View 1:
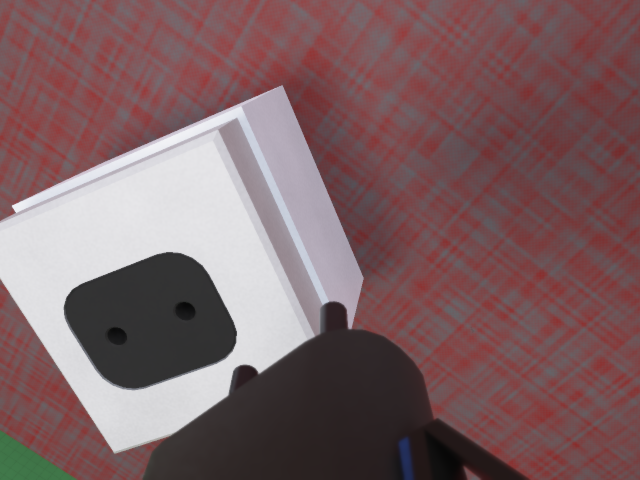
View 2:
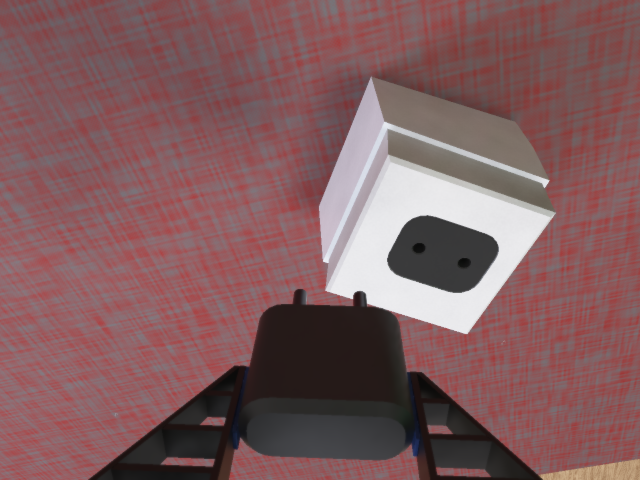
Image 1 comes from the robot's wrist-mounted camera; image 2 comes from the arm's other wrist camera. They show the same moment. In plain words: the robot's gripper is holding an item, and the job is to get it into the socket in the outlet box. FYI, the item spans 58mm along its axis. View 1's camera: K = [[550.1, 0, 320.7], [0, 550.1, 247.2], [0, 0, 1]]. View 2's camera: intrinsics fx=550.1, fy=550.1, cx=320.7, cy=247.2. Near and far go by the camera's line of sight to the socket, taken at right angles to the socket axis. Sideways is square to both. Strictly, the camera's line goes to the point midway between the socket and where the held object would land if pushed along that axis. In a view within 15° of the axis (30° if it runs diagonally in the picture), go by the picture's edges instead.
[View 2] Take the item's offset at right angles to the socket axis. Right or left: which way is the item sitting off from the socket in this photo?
left
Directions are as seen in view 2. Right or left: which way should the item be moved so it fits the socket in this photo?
right
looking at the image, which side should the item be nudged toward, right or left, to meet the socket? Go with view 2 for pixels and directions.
right
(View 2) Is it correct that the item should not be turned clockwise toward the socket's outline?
No
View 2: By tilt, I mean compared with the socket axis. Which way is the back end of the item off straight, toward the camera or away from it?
Toward the camera, by 8°.
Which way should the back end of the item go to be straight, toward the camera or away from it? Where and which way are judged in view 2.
Away from the camera, by 8°.
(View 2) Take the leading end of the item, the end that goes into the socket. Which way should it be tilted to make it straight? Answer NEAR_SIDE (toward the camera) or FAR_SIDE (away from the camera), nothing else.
NEAR_SIDE
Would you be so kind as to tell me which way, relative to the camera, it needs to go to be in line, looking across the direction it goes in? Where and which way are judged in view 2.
Away from the camera
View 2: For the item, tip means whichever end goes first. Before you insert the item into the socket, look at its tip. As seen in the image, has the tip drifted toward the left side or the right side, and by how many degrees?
The left side, 4 degrees
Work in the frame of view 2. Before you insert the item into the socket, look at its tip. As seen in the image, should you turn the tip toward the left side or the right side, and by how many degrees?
The right side, 4 degrees
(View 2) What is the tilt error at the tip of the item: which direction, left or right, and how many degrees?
Left, 4°
